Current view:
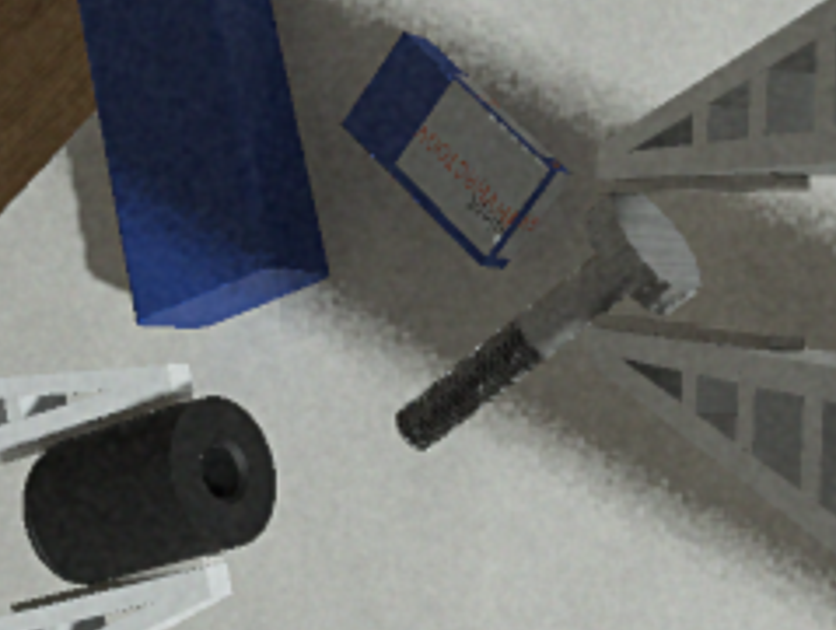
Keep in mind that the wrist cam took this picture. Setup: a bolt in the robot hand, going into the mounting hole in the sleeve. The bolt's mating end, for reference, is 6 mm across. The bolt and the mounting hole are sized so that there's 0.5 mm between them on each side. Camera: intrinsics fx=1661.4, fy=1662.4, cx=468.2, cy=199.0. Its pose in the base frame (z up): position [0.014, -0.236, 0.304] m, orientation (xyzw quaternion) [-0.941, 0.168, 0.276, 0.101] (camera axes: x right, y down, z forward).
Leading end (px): (411, 431)
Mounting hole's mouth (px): (225, 470)
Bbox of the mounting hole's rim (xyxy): [206, 443, 244, 497]
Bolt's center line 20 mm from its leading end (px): (531, 337)
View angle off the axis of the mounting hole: 49°
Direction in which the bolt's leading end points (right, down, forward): [-0.69, 0.59, 0.42]

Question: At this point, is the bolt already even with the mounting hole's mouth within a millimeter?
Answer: No
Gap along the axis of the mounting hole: 29.4 mm
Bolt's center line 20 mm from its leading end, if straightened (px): (552, 391)
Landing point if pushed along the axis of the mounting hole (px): (230, 482)

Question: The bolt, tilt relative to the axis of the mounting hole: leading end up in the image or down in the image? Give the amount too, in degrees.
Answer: 19° down

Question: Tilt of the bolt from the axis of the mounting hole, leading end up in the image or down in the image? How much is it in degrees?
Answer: 19° down

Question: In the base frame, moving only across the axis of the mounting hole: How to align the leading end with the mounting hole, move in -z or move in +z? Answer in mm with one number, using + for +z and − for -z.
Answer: 0.5

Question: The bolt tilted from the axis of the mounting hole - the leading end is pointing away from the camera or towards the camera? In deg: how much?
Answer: 2° towards

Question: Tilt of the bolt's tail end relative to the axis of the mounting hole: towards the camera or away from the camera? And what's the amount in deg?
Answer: 2° away

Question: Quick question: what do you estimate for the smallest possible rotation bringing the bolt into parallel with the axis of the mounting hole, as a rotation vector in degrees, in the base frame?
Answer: [0, 1, -19]

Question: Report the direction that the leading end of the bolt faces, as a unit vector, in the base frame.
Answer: [-0.97, -0.25, -0.02]

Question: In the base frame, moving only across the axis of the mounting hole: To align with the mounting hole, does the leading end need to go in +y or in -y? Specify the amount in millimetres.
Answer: 1.5 mm +y
